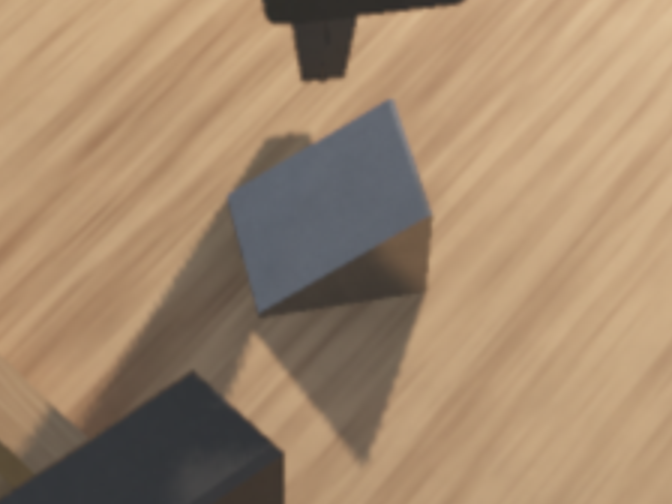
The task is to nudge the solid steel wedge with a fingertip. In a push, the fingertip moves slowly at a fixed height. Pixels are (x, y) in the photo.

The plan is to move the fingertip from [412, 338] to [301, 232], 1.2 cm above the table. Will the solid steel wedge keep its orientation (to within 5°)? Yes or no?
No
